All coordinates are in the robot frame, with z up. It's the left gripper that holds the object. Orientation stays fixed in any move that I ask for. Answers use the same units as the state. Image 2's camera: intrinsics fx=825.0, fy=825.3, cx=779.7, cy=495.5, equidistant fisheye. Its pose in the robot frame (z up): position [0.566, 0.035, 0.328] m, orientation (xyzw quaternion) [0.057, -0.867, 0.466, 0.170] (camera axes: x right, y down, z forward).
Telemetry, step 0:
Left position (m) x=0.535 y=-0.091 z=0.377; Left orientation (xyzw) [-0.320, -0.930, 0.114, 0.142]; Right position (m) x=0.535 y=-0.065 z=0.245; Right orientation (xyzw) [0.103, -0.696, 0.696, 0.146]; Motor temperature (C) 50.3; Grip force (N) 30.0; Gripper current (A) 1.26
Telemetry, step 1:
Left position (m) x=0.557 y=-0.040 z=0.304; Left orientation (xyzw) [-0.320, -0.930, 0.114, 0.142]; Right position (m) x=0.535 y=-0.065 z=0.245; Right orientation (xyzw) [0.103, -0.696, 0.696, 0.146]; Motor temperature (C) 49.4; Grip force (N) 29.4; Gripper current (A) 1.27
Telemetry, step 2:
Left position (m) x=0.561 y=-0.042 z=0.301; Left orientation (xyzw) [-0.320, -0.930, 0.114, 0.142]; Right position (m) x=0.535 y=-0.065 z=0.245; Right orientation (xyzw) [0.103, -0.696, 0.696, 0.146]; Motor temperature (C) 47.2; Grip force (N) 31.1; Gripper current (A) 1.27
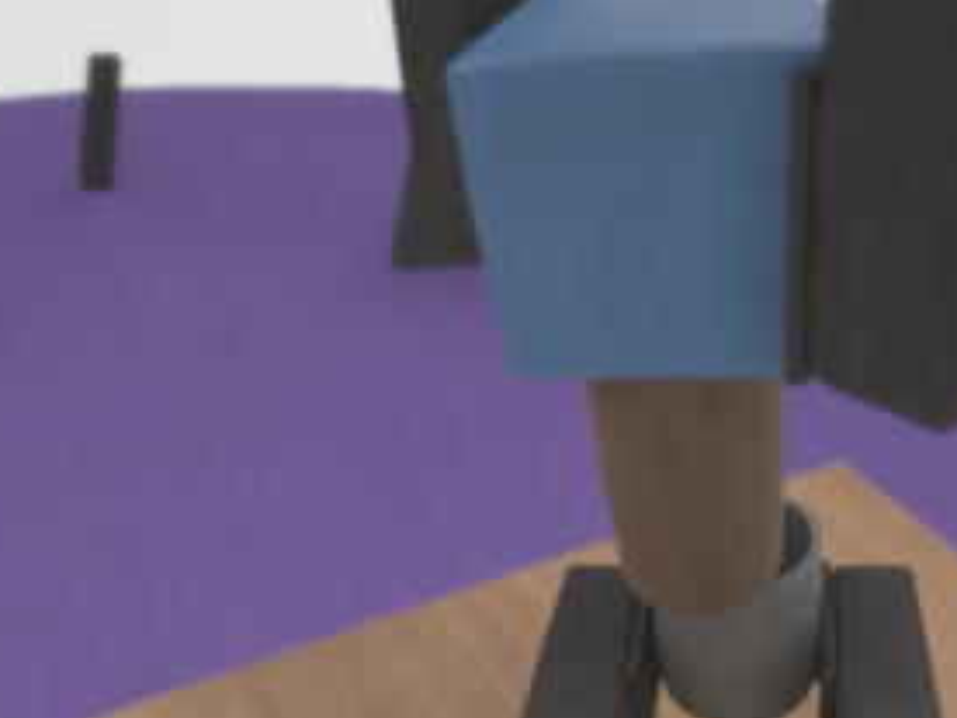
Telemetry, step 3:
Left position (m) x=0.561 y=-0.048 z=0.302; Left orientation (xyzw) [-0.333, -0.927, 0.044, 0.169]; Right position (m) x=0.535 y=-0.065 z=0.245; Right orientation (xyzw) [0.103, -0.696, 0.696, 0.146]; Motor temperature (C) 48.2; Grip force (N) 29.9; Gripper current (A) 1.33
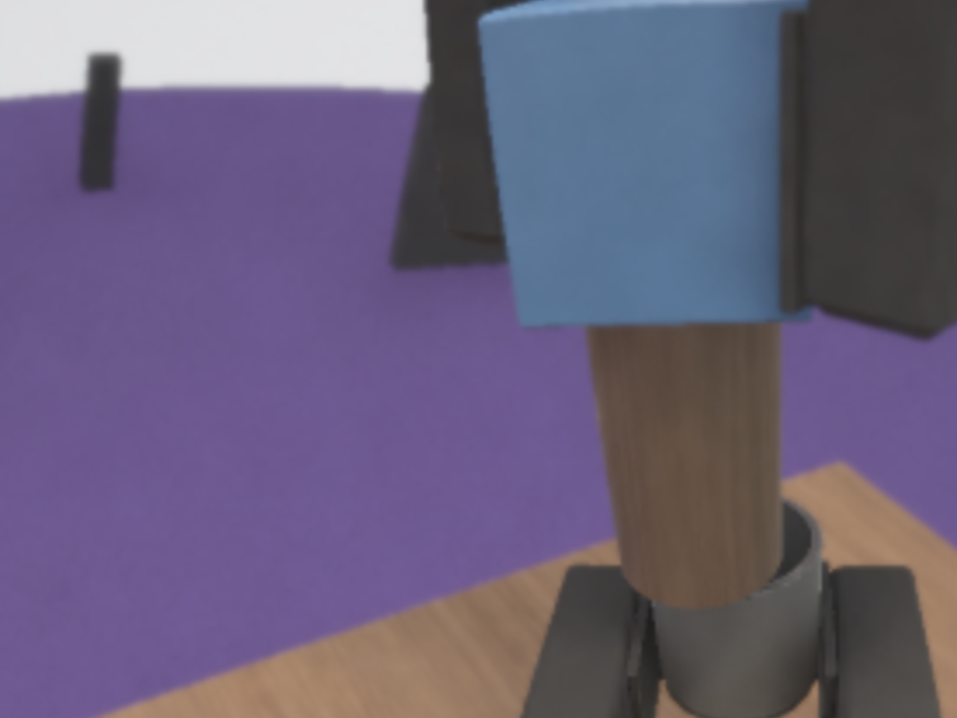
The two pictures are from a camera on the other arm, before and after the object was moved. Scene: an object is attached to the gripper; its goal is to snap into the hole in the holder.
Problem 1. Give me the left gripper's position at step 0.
x=0.535 y=-0.091 z=0.377
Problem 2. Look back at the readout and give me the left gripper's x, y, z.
x=0.561 y=-0.048 z=0.302
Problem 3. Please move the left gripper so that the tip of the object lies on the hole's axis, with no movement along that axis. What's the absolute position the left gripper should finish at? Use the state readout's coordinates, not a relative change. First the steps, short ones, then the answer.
Now at x=0.561 y=-0.048 z=0.302
Move by x=-0.004 y=-0.006 z=0.002
x: 0.561 - 0.004 = 0.557
y: -0.048 - 0.006 = -0.054
z: 0.302 + 0.002 = 0.304
=> x=0.557 y=-0.054 z=0.304
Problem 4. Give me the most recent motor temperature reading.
48.2 C
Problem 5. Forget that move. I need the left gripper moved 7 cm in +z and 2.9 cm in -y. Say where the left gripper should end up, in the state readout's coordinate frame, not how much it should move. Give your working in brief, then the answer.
Now at x=0.561 y=-0.048 z=0.302
Move by x=0.000 y=-0.029 z=0.070
x: 0.561 + 0.000 = 0.561
y: -0.048 - 0.029 = -0.077
z: 0.302 + 0.070 = 0.372
=> x=0.561 y=-0.077 z=0.372
